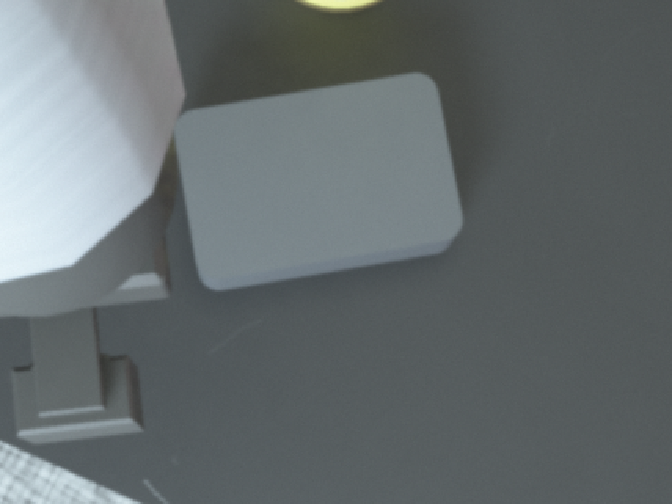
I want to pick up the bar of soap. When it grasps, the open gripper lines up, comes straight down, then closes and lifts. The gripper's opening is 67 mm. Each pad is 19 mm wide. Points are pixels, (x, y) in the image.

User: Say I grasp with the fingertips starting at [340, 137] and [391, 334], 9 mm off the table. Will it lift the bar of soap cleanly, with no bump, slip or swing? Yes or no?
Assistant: No
